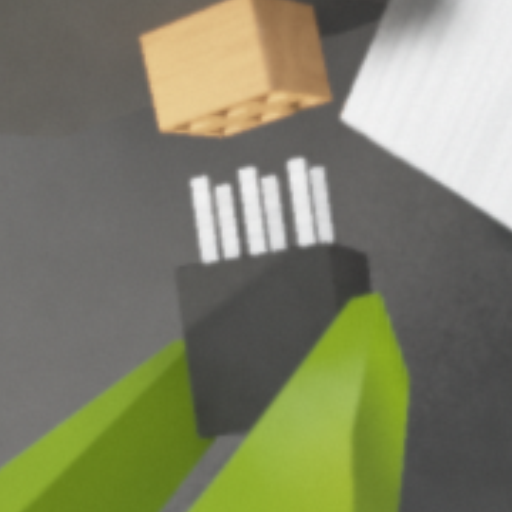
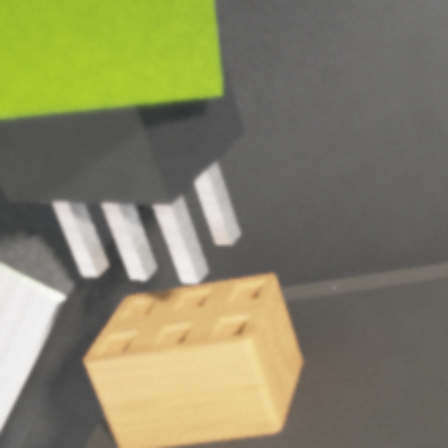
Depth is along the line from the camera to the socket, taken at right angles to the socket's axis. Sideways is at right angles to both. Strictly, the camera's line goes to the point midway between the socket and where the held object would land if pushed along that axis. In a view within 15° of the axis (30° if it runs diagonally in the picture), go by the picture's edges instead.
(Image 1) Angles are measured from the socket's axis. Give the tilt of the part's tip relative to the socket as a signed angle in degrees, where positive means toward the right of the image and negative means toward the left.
+4°
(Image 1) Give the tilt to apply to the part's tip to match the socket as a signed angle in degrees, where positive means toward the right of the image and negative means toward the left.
-4°
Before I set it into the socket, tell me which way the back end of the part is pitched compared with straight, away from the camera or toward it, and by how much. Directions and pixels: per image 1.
Toward the camera by 2°
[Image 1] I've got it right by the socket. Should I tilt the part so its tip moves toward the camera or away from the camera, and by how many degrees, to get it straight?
Tip toward the camera, 2°
